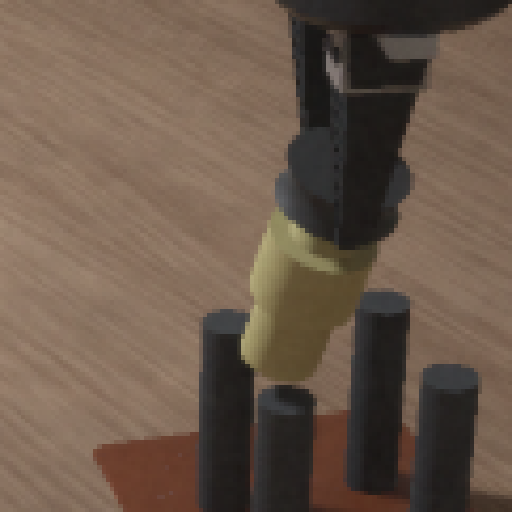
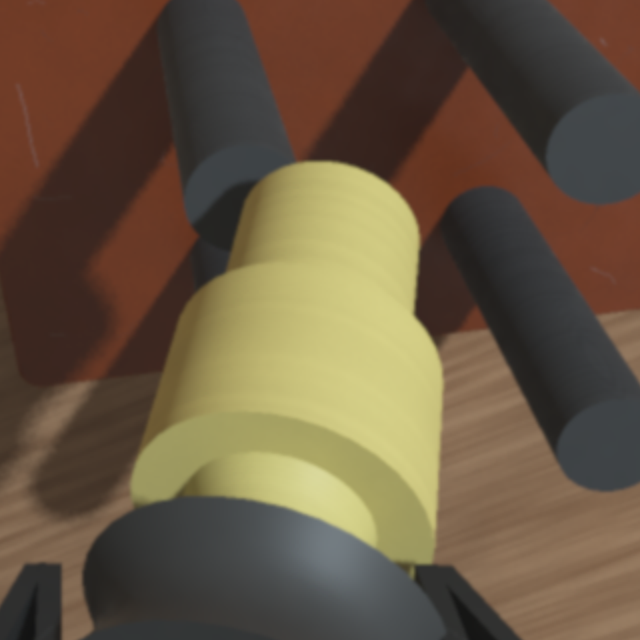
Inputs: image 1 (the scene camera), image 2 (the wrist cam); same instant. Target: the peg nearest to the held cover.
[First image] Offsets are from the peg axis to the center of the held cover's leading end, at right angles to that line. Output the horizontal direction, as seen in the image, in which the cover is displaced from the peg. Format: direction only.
left
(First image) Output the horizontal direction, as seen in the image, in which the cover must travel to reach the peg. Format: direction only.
right
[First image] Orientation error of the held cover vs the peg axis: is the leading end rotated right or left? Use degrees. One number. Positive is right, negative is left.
-13
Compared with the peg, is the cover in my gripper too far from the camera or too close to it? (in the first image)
It's too far from the camera.
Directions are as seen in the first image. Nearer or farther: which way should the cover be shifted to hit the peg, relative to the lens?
Nearer
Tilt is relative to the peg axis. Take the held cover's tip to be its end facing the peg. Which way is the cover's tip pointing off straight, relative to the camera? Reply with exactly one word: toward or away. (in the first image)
away
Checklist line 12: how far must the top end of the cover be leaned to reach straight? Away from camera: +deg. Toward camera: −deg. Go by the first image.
14°
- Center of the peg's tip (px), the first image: [286, 399]
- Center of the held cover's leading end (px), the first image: [279, 354]
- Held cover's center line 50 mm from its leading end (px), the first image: [329, 220]
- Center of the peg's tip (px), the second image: [244, 199]
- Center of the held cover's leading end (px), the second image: [328, 231]
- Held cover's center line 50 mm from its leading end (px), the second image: [269, 565]
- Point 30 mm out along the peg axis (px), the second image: [277, 331]
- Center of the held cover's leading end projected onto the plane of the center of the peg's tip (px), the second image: [316, 196]
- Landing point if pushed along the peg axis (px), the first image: [278, 382]
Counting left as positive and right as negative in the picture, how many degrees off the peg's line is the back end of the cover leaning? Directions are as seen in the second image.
19°
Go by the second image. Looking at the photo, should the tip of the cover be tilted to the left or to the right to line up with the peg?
To the left.
